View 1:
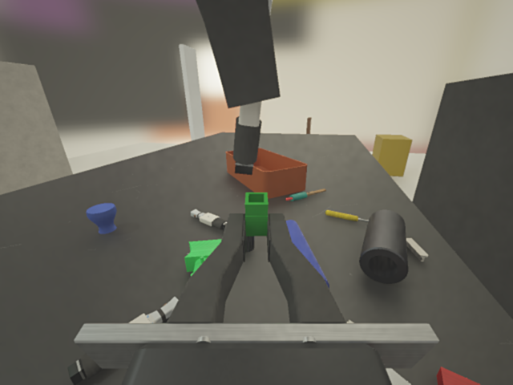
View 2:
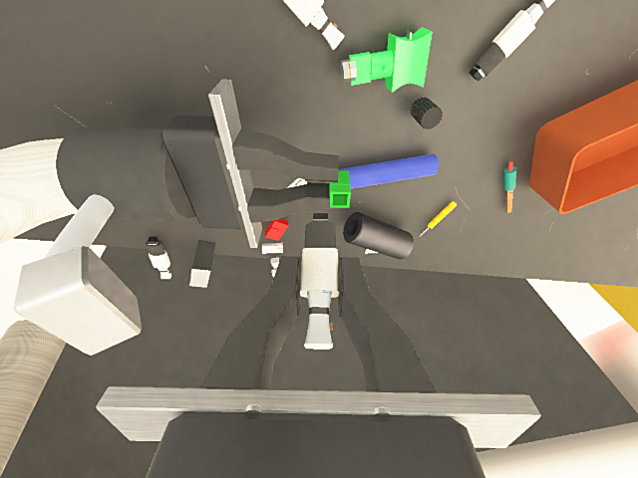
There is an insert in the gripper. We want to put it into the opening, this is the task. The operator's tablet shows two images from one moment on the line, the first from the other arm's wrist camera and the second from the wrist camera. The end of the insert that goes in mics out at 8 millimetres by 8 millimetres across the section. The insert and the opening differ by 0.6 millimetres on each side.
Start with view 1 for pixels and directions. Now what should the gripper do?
Tilt the insert's tail end 7.2° to the left, pivoting on its tip. Move the insert 6.4 mm to the right and 12.0 mm further from the camera. Then guide it straight in.
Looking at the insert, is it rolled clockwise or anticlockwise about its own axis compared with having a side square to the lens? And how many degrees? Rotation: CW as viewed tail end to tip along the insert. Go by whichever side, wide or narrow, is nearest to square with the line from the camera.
Hard to tell from this view: somewhere between 7.0° clockwise and 20.0° anticlockwise. A closer look or another angle would help.
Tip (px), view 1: (243, 170)
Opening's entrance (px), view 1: (256, 198)
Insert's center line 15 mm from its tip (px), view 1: (246, 139)
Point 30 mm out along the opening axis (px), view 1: (256, 147)
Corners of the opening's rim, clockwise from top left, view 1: (248, 193), (264, 193), (264, 202), (248, 202)
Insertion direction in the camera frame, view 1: [0.00, 0.85, 0.53]
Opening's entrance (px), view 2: (340, 200)
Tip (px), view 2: (320, 217)
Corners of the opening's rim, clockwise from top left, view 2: (333, 194), (347, 194), (346, 205), (332, 205)
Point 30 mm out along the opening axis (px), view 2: (342, 233)
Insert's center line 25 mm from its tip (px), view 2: (320, 255)
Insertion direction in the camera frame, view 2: [0.01, -0.73, 0.68]
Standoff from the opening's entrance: 23.3 mm
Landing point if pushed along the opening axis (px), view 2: (321, 192)
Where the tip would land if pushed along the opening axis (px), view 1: (245, 210)
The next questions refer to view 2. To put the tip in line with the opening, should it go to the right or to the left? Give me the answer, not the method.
Right
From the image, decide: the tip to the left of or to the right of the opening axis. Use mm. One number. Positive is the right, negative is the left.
-11.8
